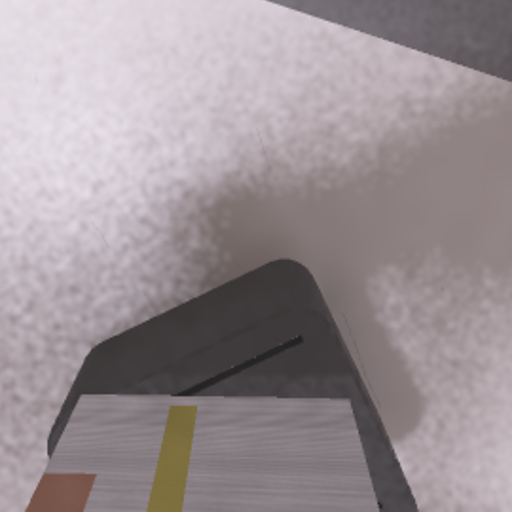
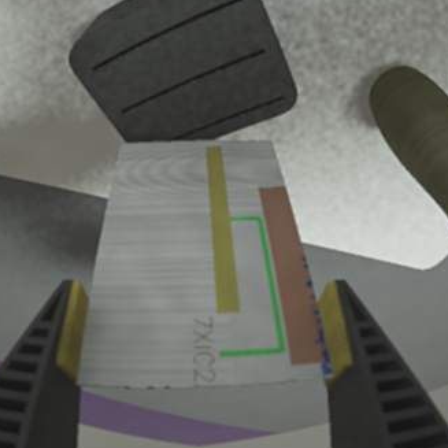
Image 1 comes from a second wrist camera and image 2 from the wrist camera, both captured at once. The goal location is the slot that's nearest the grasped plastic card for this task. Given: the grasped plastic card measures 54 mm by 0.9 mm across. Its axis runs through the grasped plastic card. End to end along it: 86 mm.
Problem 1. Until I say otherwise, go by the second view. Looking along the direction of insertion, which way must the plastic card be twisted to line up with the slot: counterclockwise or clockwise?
counterclockwise
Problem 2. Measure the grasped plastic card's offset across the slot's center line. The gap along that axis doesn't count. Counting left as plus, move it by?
-6 mm
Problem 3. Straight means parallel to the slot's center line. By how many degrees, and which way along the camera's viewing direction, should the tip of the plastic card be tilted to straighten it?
2° toward the camera
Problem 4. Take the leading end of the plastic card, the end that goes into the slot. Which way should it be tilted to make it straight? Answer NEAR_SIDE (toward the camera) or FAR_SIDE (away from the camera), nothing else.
NEAR_SIDE
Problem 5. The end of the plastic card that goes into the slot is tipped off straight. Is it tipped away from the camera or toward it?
away
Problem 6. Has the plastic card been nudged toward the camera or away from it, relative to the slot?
Away from it
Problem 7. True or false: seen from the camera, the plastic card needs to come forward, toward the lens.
True
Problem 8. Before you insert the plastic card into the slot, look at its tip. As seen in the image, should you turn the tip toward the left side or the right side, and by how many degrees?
The right side, 2 degrees
